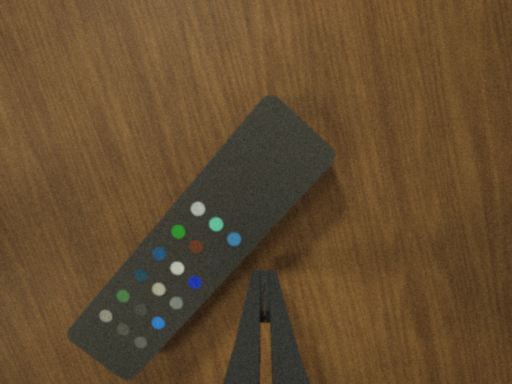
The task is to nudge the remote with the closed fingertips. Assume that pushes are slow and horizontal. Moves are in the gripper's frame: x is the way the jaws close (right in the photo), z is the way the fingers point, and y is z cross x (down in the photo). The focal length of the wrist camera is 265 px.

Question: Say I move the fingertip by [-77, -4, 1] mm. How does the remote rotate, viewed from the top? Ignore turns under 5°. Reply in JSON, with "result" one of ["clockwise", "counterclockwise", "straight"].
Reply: {"result": "clockwise"}
